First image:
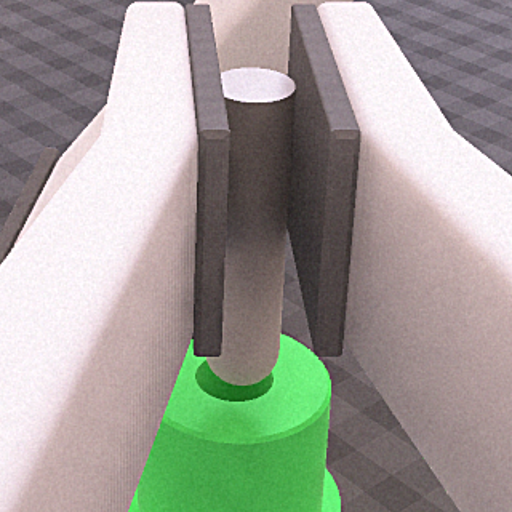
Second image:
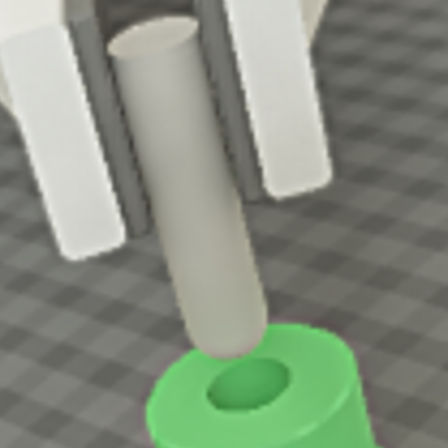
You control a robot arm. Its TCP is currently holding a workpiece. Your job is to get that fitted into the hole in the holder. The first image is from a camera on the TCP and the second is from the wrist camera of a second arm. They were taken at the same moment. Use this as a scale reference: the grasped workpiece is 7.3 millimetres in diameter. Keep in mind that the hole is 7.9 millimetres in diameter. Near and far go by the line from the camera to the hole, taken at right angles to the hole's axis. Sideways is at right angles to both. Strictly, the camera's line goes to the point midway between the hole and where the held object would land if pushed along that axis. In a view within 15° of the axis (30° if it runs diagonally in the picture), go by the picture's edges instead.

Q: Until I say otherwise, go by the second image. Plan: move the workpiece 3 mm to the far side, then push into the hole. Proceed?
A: Not yet. That move goes the wrong way. Move the workpiece 3 mm to the near side. Then guide it straight in.
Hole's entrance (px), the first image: x=234, y=377
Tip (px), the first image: x=240, y=377
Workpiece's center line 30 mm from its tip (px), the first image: x=252, y=100
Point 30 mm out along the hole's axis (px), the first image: x=245, y=108
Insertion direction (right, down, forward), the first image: [0.00, 0.90, 0.43]
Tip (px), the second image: x=236, y=351
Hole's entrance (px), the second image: x=249, y=384
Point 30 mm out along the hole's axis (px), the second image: x=168, y=87
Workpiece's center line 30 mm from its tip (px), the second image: x=156, y=53
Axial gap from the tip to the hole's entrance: 2 mm
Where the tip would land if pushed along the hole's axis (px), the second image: x=241, y=369
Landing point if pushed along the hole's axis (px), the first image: x=239, y=394
